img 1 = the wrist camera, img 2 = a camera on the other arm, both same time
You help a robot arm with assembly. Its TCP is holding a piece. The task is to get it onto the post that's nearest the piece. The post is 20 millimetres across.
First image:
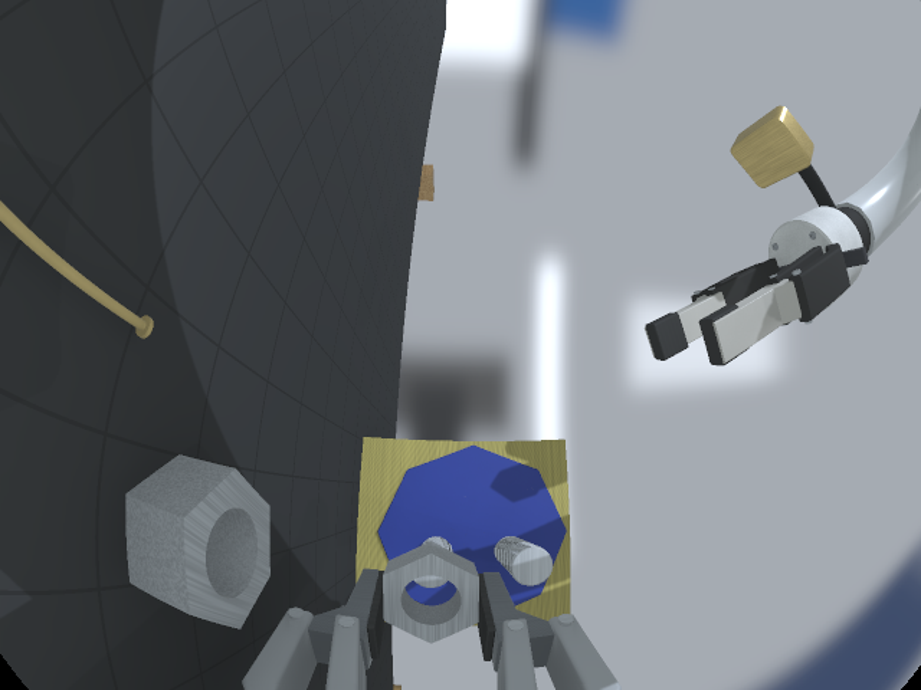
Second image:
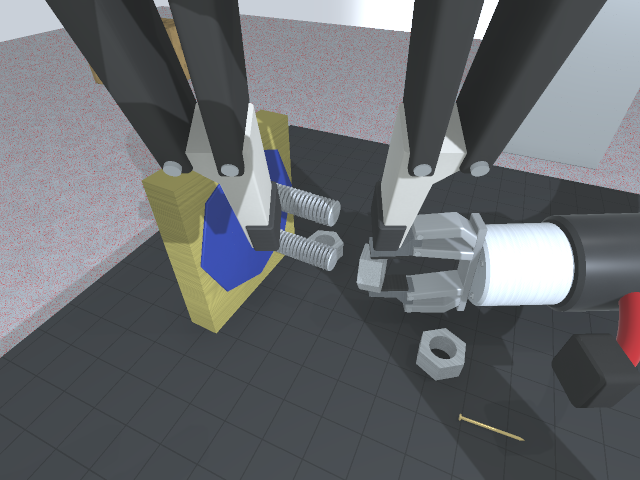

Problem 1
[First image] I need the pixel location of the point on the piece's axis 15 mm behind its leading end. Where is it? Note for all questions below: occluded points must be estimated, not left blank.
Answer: (431, 598)

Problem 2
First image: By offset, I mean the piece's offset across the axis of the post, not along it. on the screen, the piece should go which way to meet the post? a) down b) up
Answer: b

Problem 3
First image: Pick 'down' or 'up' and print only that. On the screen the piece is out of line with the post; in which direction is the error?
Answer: down

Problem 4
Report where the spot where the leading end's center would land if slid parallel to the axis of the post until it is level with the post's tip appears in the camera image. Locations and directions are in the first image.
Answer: (434, 573)

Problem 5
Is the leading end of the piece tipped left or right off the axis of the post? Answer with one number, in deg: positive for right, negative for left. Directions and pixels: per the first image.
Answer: -3.1

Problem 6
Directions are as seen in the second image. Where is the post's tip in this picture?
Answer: (333, 260)

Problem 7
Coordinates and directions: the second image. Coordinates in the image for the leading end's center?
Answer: (362, 266)

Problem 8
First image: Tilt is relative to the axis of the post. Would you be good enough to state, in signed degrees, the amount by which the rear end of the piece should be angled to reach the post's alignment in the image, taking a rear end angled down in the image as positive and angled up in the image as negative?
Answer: -9.6°

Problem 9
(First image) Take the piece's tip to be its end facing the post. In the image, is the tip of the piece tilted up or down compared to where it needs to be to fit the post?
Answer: up

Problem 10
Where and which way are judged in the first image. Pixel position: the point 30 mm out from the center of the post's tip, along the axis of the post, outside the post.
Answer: (425, 582)

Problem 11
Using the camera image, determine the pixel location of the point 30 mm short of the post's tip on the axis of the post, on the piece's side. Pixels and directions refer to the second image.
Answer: (368, 272)

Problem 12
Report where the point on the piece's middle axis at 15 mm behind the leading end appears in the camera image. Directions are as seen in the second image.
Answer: (381, 269)

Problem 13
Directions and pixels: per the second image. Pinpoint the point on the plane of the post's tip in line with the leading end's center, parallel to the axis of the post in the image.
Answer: (334, 256)

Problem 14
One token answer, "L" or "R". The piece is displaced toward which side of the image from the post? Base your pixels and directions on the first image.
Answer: R

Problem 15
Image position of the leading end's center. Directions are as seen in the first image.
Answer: (431, 583)

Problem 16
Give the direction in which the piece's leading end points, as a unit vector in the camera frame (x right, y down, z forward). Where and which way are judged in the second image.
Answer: [-0.95, -0.16, 0.26]

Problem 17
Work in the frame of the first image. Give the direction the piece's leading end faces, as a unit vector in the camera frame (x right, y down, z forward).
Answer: [-0.09, 0.34, 0.94]

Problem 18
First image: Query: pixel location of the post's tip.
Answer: (430, 568)
